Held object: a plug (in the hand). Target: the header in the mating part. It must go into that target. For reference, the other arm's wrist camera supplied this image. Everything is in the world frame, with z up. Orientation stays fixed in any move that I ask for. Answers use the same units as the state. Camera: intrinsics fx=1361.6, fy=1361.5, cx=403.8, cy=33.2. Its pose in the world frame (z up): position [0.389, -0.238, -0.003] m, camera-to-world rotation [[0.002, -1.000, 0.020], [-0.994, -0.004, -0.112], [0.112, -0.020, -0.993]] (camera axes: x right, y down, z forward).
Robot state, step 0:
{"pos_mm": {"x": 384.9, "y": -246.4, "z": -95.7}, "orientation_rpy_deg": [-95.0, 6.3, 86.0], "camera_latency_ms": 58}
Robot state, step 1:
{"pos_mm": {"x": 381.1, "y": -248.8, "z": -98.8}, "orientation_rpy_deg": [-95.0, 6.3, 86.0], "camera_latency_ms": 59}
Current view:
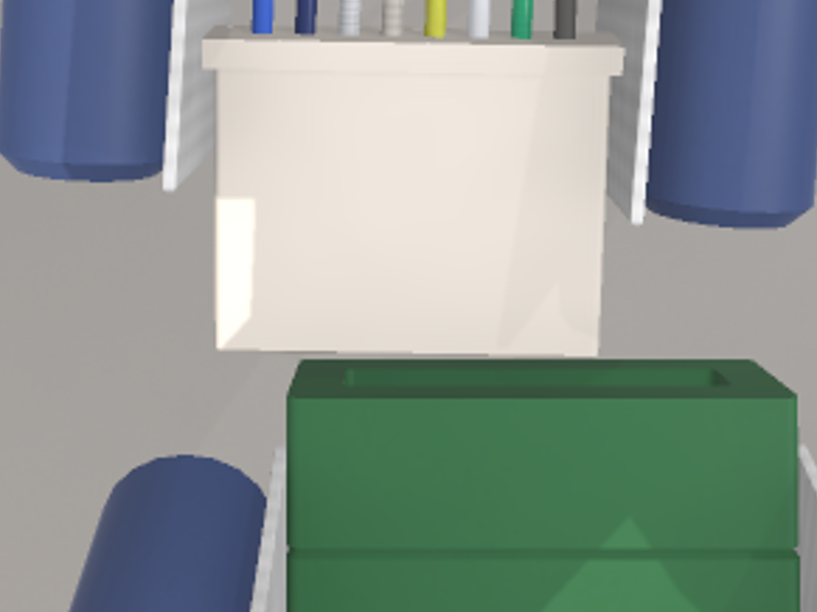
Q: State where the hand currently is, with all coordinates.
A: {"x": 381.1, "y": -248.8, "z": -98.8}

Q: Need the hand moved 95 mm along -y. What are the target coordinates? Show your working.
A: Now at {"x": 381.1, "y": -248.8, "z": -98.8}
Move by {"x": 0.0, "y": -95.0, "z": 0.0}
x: 381.1 + 0.0 = 381.1
y: -248.8 - 95.0 = -343.8
z: -98.8 + 0.0 = -98.8
=> {"x": 381.1, "y": -343.8, "z": -98.8}

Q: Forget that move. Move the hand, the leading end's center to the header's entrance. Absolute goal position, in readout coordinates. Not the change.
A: {"x": 378.6, "y": -257.9, "z": -97.6}
